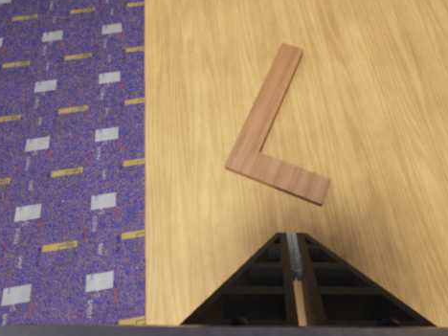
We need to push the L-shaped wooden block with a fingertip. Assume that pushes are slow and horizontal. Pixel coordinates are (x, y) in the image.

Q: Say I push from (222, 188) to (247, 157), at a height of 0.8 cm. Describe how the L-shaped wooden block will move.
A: It slides along with almost no turn.
